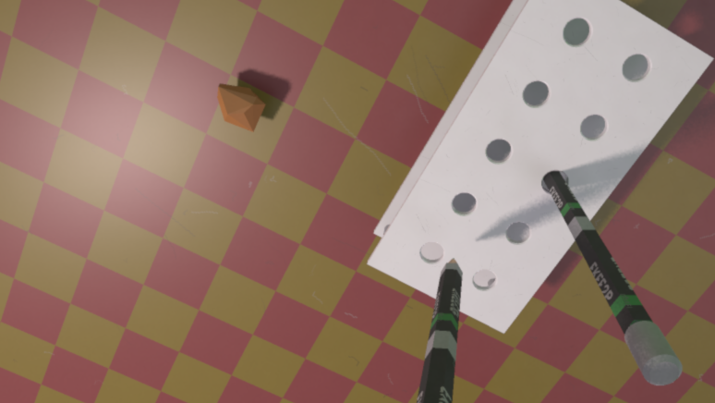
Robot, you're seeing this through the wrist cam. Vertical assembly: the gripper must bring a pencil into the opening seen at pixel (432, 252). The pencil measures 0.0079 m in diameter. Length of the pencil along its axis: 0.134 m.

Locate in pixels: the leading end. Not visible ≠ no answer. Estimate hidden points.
x=453, y=258
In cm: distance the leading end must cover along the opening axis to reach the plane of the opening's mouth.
1.06 cm
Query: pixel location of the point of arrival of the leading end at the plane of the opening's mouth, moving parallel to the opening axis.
x=452, y=245
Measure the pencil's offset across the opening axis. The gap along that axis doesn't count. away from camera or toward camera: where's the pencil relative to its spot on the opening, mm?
toward camera, 3.0 mm
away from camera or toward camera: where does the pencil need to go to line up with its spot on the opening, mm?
away from camera, 3.0 mm
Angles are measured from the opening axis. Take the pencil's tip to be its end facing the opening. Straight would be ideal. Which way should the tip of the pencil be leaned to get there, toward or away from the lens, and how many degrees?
Toward the lens, 10°
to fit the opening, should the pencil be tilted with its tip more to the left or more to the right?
left
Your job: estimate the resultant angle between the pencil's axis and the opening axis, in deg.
11°
